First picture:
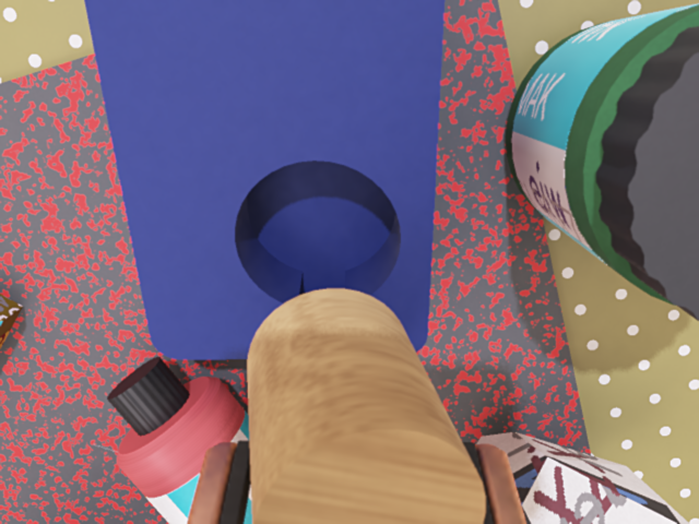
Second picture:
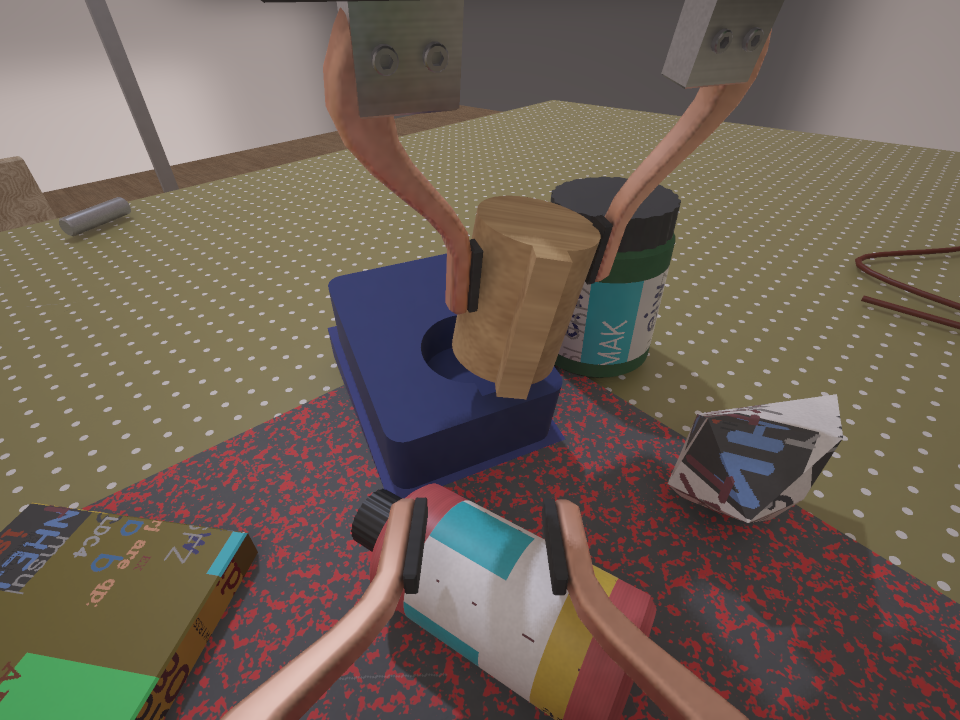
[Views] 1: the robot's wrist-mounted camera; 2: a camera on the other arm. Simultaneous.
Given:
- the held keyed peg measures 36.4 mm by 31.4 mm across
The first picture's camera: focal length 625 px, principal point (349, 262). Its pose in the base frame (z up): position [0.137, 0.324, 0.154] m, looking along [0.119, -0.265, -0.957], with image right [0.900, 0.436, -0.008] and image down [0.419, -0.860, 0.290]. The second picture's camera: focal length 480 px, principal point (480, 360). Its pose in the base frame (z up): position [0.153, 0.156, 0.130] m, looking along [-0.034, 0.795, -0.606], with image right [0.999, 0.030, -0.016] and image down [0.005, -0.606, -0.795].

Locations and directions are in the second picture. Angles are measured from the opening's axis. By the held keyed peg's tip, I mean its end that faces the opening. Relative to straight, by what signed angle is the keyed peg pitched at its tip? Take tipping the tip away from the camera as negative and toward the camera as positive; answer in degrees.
+9°

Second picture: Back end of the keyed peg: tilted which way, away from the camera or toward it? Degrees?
Away from the camera, 9°

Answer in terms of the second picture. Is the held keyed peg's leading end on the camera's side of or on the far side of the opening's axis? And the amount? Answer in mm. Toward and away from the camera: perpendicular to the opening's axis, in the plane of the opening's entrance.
camera's side, 15.3 mm

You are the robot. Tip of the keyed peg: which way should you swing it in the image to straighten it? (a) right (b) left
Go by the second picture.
a

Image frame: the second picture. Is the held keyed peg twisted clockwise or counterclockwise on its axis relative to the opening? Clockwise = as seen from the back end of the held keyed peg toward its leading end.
clockwise
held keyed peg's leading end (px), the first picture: (329, 362)
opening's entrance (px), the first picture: (317, 240)
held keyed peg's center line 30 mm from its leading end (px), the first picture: (357, 468)
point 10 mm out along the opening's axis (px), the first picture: (315, 263)
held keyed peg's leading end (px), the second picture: (503, 350)
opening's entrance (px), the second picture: (469, 346)
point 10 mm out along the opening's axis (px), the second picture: (470, 325)
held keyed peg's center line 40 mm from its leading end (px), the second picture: (537, 225)
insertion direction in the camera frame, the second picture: [-0.06, 0.68, 0.73]
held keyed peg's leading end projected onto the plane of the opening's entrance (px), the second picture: (499, 383)
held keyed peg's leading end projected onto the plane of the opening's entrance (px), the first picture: (332, 319)
